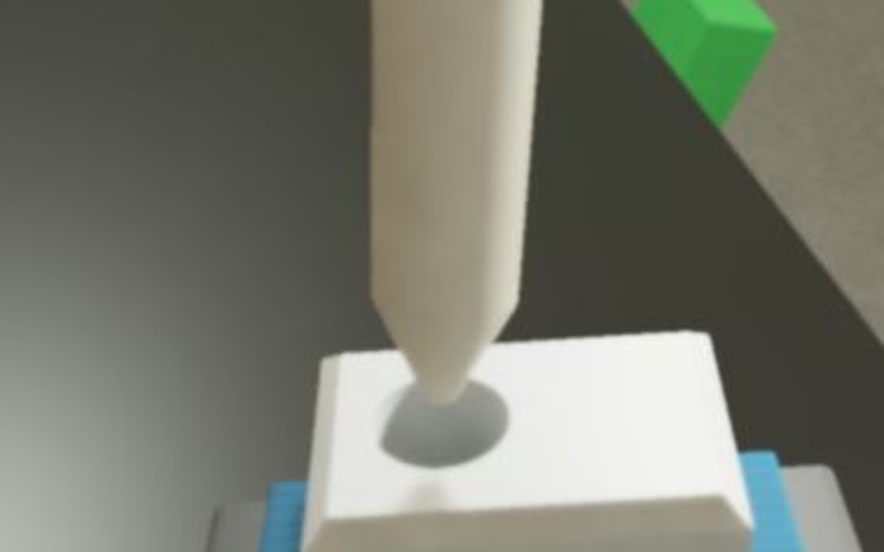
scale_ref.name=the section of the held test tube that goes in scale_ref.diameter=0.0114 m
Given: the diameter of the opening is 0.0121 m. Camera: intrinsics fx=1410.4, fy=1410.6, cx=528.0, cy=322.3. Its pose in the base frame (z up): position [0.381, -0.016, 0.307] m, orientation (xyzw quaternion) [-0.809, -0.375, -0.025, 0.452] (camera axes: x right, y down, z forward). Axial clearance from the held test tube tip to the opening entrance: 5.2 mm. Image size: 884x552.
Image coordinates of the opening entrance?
x=441, y=420
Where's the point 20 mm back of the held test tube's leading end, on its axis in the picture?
x=449, y=183
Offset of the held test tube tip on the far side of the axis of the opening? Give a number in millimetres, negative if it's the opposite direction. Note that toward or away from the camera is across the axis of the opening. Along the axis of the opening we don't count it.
-3
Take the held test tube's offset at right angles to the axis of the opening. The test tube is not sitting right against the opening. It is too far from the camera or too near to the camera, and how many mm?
Too near to the camera, by 3 mm.
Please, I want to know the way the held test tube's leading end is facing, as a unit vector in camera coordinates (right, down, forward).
[-0.07, 0.81, 0.58]
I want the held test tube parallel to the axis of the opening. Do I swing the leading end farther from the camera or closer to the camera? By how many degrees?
2° farther
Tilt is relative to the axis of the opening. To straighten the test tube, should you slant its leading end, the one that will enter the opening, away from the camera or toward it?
away
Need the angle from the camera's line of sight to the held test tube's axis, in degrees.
51
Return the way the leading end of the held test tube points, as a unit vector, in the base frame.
[0.29, 0.14, -0.95]
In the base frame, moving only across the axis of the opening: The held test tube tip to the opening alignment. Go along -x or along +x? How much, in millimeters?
2 mm -x
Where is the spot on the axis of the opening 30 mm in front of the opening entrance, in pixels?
x=407, y=114
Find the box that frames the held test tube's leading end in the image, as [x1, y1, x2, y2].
[422, 383, 457, 404]
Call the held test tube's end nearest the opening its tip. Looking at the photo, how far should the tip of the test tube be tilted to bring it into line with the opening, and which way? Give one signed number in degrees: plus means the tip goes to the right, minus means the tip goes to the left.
7°
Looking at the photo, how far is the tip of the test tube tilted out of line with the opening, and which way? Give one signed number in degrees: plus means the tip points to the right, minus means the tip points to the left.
-7°
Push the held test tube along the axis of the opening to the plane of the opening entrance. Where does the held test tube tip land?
x=445, y=440
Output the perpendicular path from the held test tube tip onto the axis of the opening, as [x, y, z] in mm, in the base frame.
[-1.9, 1.7, -0.2]
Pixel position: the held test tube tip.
x=440, y=394
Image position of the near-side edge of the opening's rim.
x=446, y=469
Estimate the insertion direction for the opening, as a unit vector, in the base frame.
[0.34, 0.24, -0.91]
